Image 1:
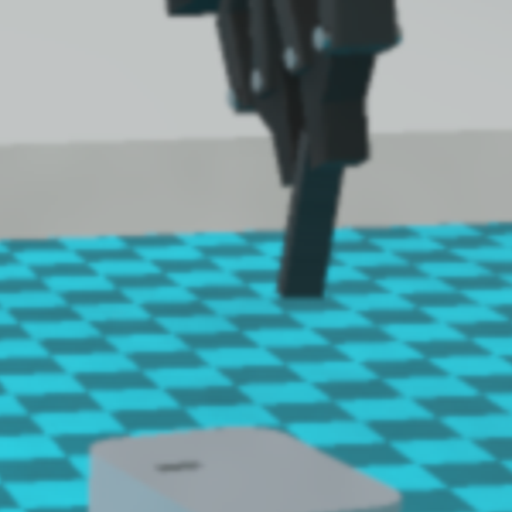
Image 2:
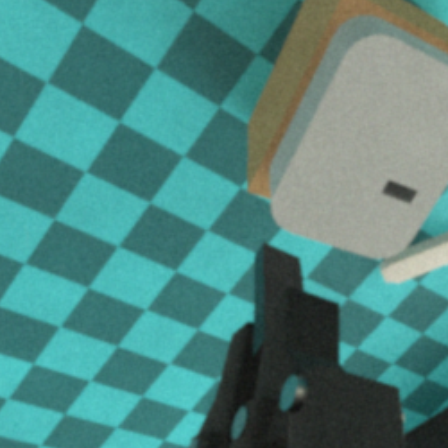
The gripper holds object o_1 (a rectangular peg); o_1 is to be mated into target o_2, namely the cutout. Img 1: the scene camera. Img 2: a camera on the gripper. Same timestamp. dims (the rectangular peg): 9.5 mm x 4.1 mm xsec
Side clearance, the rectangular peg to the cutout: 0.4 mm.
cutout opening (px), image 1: [179, 466]
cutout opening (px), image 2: [399, 192]
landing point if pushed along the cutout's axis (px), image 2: [273, 189]
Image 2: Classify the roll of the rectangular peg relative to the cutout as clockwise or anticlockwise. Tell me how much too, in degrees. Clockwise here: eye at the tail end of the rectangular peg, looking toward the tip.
clockwise, 6°
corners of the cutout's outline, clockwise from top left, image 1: [152, 466], [195, 461], [206, 467], [162, 472]
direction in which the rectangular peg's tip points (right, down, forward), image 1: [-0.09, 0.94, 0.34]
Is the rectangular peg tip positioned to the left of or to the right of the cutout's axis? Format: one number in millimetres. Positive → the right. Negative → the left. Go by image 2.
-35
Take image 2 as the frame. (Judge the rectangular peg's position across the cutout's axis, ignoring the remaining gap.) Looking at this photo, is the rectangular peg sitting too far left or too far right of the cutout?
It's sitting too far left.
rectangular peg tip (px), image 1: [299, 295]
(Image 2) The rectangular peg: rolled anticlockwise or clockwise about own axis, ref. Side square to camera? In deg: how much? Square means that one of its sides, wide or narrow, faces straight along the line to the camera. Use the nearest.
clockwise, 31°
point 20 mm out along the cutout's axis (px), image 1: [182, 374]
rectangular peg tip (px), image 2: [277, 257]
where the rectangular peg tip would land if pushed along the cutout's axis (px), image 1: [293, 436]
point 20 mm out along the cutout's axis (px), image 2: [415, 229]
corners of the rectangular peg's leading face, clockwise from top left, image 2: [263, 242], [299, 257], [291, 271], [254, 256]
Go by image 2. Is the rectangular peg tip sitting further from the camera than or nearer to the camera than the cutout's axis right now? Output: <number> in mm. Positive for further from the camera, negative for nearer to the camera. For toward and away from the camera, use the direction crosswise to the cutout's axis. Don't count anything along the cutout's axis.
-11
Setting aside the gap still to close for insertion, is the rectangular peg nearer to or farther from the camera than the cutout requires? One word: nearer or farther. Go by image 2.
nearer
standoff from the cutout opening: 31 mm
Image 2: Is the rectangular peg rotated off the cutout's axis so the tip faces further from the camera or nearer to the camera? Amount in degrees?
further, 8°
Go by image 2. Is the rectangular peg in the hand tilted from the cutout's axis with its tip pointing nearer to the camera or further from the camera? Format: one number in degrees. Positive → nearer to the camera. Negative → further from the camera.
-8
